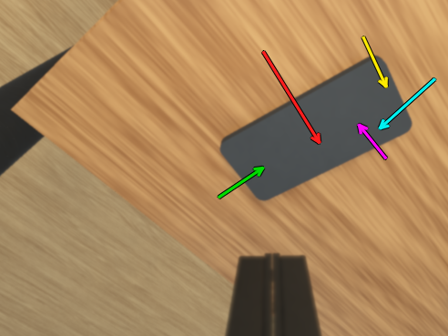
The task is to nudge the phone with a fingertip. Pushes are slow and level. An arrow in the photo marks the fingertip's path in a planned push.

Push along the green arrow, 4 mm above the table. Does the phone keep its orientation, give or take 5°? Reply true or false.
true
